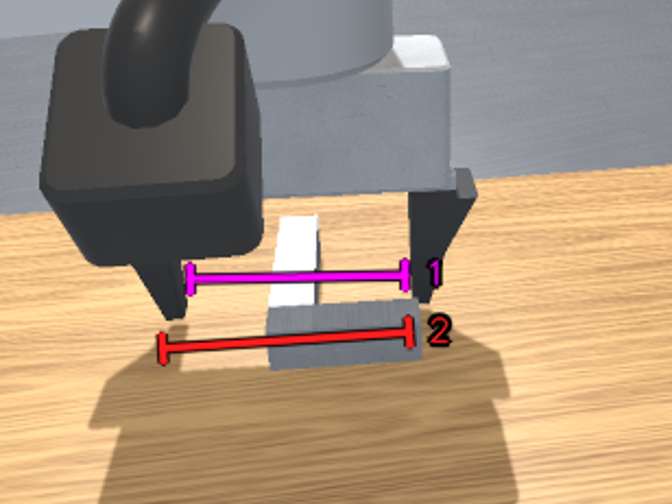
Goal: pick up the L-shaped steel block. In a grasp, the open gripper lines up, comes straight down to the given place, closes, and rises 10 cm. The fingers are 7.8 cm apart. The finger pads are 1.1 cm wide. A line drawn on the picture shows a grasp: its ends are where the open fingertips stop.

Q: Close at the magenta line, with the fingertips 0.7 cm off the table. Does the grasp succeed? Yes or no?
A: Yes
